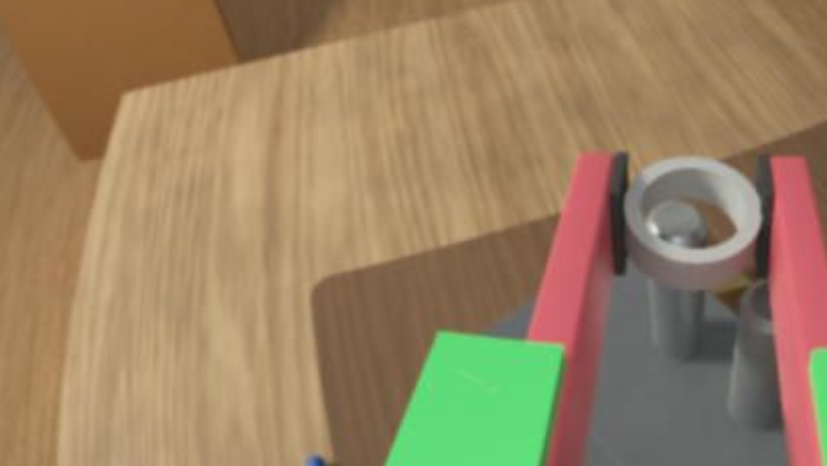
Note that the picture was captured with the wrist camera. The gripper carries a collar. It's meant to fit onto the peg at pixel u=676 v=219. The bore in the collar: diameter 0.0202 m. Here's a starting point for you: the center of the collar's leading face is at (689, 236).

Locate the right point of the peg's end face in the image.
(699, 219)
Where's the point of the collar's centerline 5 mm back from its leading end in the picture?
(691, 221)
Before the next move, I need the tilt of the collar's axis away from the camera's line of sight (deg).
37°
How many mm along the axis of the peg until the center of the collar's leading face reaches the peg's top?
10.4 mm
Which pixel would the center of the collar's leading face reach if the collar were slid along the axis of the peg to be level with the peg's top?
(689, 265)
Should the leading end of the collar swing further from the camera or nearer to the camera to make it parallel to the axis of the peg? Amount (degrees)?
0°
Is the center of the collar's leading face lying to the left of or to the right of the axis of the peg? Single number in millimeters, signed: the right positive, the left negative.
2.7
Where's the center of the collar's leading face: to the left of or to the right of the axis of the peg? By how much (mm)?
right, 2.7 mm
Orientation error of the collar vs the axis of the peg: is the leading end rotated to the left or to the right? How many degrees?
left, 4°
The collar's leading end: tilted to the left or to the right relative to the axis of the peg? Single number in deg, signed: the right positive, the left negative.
-4
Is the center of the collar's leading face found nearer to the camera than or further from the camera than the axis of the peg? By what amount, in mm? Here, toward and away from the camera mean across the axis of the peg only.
nearer, 12.6 mm
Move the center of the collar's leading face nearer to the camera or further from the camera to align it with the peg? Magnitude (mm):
further, 12.6 mm
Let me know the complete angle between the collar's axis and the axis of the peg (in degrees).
4°
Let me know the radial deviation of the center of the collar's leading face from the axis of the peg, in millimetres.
12.9 mm
